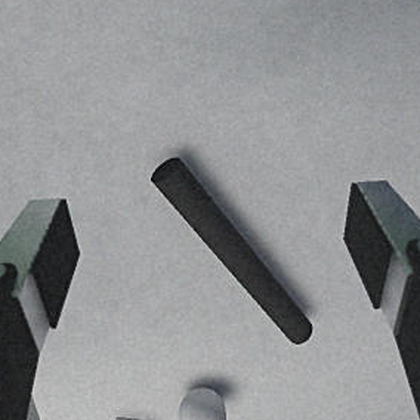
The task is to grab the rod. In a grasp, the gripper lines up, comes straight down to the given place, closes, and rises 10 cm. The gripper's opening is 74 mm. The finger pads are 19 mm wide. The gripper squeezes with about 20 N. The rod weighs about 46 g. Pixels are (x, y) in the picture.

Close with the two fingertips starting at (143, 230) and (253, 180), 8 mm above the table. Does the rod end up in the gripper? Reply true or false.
true
